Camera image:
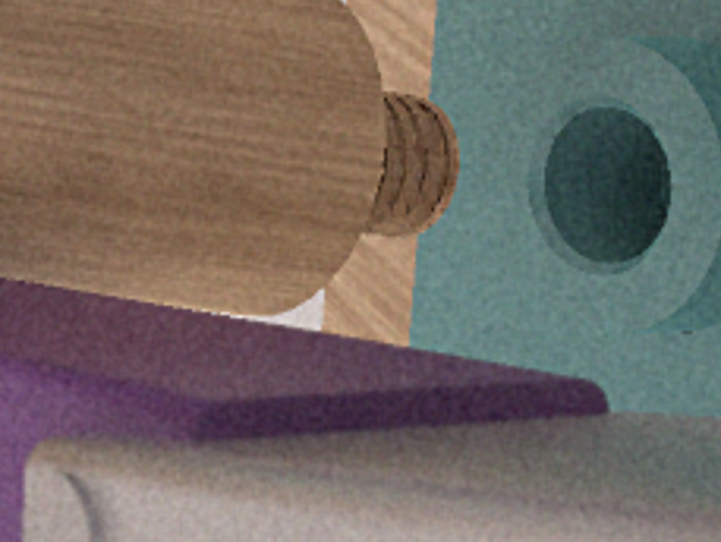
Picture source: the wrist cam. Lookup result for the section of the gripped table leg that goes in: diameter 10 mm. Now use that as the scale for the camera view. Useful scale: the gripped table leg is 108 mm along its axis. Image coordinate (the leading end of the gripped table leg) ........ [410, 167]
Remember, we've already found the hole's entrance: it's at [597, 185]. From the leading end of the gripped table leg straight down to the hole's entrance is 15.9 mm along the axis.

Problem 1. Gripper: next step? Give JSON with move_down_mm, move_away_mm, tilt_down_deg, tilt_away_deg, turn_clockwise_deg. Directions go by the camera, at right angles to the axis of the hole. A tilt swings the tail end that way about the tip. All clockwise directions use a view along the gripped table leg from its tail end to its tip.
{"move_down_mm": 1.5, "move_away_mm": -0.7, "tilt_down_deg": 7, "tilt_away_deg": 0, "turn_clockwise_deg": 0}
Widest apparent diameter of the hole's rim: 158 px
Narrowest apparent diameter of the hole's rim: 126 px
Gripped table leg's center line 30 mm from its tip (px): [33, 113]
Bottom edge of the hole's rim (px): [600, 264]
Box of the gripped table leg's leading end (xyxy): [361, 97, 462, 237]
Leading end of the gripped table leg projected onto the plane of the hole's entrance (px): [587, 164]
